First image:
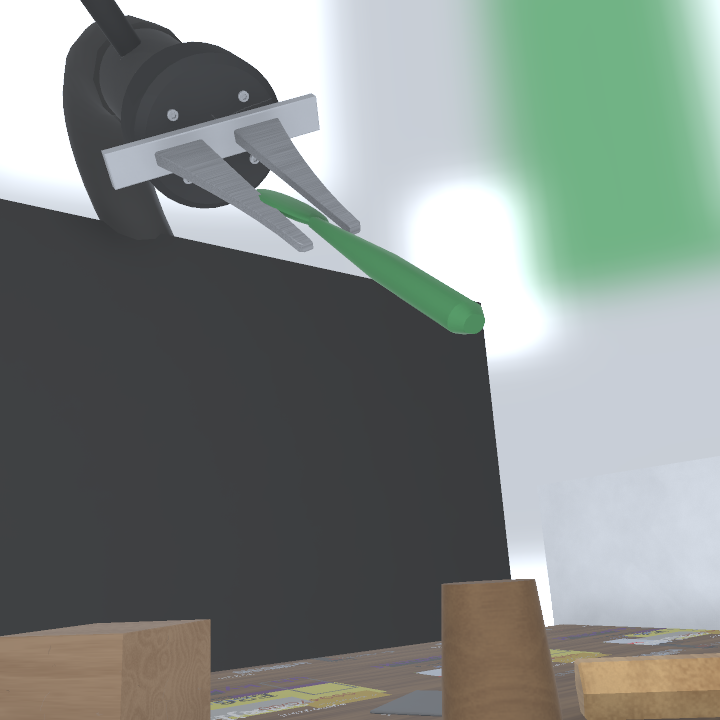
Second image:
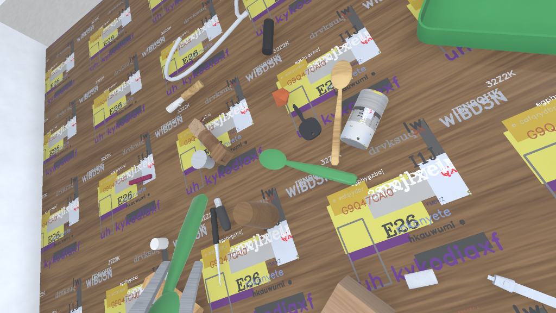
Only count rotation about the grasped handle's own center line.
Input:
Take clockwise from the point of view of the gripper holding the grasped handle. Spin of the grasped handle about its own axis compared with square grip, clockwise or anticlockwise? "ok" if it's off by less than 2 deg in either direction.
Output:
Anticlockwise
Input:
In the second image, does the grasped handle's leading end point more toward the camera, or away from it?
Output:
Away
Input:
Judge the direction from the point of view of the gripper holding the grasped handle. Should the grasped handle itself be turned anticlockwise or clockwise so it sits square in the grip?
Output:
Clockwise
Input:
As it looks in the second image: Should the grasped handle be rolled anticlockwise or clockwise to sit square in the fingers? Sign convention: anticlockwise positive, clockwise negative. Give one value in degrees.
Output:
-30
